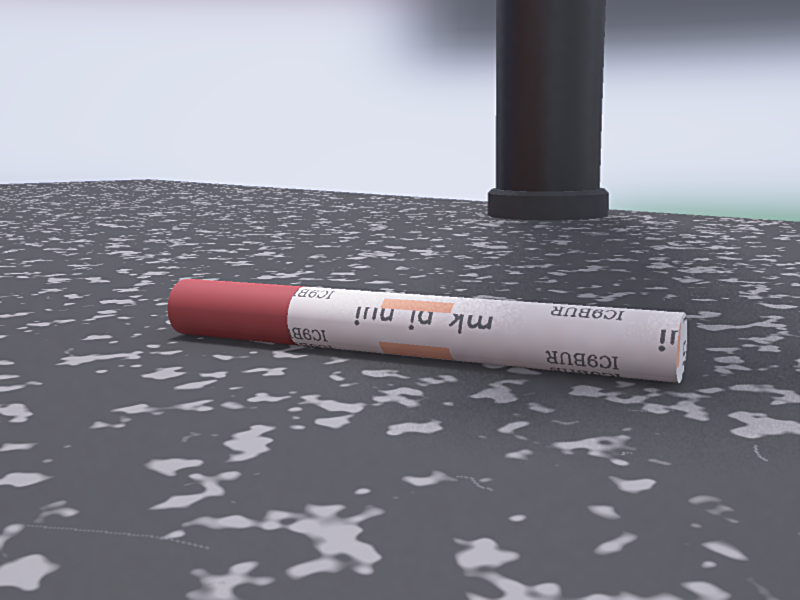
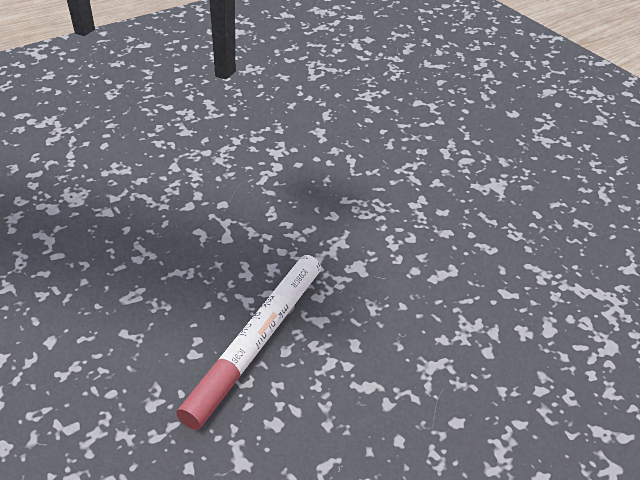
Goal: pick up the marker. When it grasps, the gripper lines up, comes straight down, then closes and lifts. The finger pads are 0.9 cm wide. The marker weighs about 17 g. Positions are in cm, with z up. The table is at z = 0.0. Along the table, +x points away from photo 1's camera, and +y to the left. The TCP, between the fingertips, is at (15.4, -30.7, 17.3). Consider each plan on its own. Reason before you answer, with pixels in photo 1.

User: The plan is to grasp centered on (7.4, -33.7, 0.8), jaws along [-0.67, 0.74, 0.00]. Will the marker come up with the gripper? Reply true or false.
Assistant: Open fingertips: (617, 374) and (798, 320)
Their height above the table: 0.8 cm
Way in: clear.
The fingers overlap it by 0.8 cm from their tips.
They only catch its edge, so the first finger pushes it aside.
Answer: false

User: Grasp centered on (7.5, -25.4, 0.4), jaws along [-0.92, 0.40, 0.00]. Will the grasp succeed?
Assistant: Open fingertips: (265, 412) and (422, 331)
Their height above the table: 0.4 cm
Way in: clear.
The fingers overlap it by 1.2 cm from their tips.
Width at the pads: 1.5 cm
Once gripped, the pads press on it head-on.
Weight: about 17 g
Center of mass: (401, 324), 0.1 cm horizontally from the middle of where it's gripped
The pads can hold that.
Answer: Yes
